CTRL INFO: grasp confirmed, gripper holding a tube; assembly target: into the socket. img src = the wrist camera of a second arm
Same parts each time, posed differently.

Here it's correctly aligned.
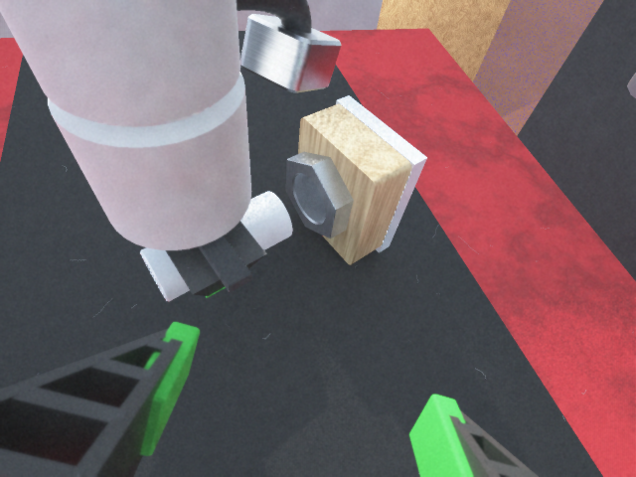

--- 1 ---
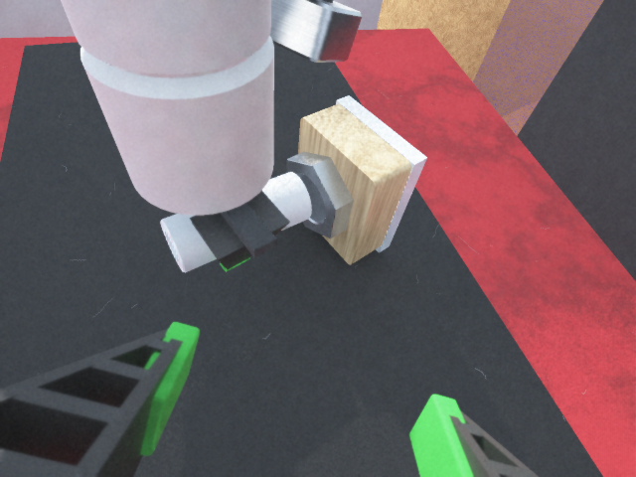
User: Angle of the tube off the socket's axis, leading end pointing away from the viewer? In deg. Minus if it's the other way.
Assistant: -1
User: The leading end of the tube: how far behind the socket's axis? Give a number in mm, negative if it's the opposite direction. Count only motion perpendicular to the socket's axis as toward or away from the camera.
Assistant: -6.4
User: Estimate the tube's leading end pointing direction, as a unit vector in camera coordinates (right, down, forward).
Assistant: [0.83, -0.38, 0.40]

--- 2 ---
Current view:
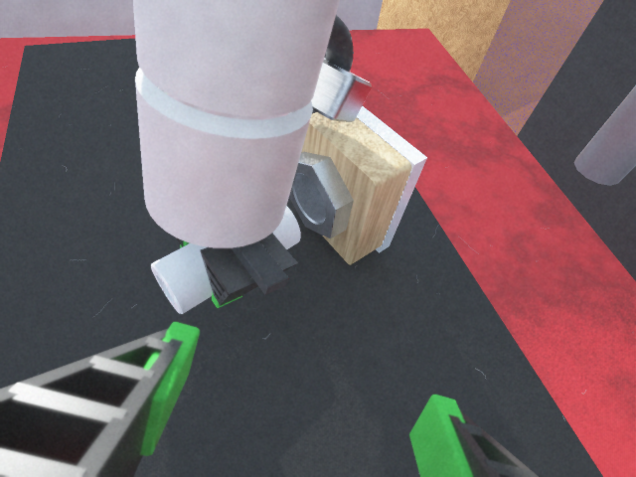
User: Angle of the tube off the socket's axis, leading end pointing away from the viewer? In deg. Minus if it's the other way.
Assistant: 3
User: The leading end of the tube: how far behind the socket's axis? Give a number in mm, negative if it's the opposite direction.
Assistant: -0.1
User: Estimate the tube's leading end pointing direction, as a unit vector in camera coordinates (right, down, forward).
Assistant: [0.75, -0.47, 0.46]

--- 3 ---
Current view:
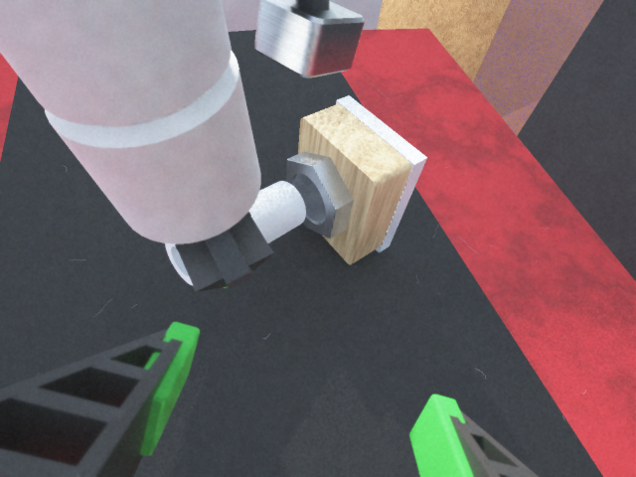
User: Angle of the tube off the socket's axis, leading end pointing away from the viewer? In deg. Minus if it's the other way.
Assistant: 12
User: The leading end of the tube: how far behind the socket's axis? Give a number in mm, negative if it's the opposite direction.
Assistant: 7.6
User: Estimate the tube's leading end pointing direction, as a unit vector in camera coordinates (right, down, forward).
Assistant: [0.68, -0.43, 0.59]

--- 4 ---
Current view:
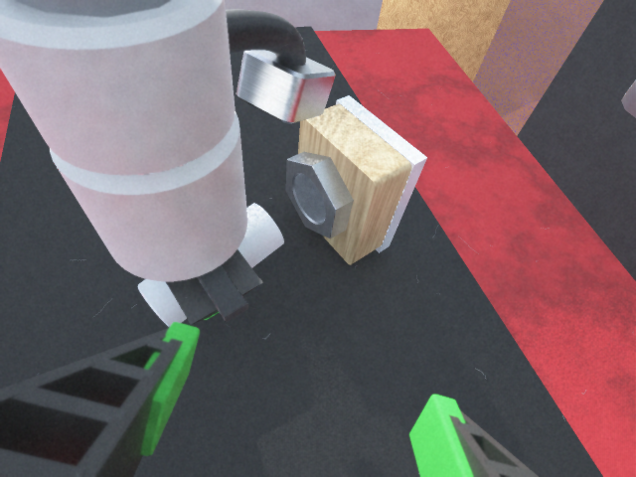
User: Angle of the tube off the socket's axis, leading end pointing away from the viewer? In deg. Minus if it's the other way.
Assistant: -5
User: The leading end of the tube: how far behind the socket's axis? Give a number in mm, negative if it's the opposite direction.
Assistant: 2.4
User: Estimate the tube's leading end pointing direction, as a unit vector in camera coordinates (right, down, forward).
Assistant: [0.75, -0.59, 0.31]

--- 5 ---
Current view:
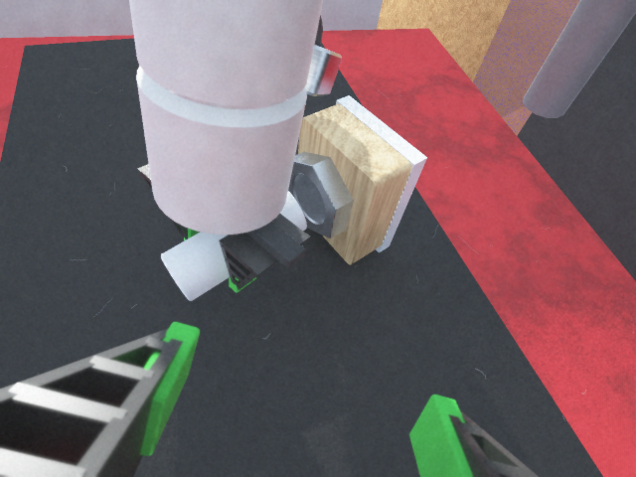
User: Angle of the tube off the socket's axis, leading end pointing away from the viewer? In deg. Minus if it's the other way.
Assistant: -7
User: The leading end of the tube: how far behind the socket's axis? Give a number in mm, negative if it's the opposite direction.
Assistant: -3.8
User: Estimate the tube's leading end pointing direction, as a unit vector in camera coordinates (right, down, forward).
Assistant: [0.81, -0.52, 0.28]

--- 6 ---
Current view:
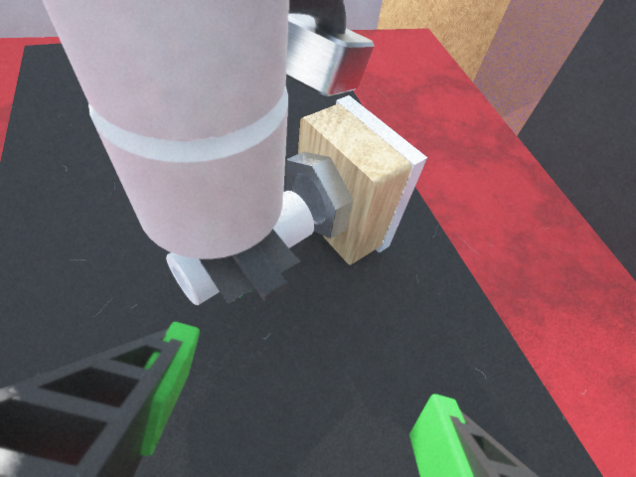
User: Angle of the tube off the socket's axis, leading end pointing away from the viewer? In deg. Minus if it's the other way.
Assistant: 4
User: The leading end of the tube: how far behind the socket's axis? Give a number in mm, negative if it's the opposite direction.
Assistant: -3.8
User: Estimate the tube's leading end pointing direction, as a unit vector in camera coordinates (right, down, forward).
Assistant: [0.75, -0.47, 0.46]

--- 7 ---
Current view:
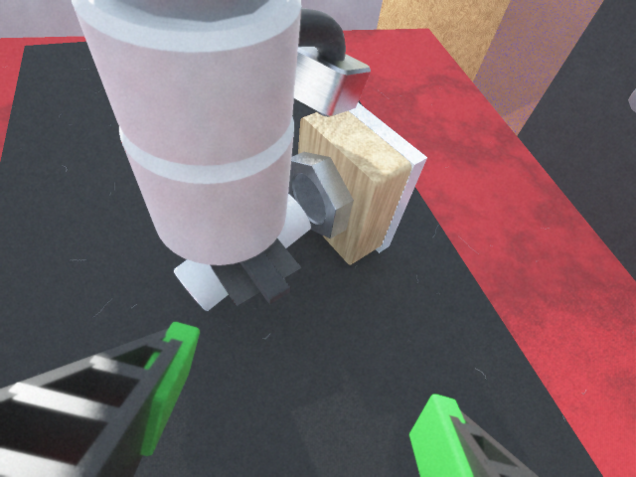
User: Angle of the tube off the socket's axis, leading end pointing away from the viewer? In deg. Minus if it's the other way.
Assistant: -8
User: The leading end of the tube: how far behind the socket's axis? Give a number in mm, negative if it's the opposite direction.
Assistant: 1.1
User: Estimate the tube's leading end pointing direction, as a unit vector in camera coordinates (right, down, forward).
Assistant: [0.75, -0.60, 0.27]
